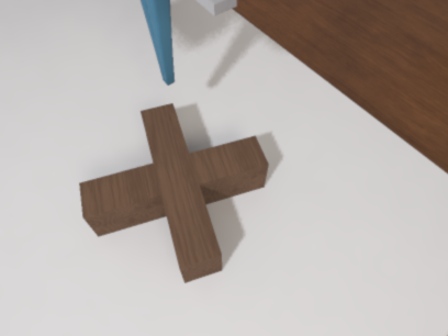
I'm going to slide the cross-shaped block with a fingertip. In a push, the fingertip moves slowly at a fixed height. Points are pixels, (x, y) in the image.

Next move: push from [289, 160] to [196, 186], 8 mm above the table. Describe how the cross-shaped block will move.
It slides along with almost no turn.

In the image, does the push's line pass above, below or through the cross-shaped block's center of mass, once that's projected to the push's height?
Through it

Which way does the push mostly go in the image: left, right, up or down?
left
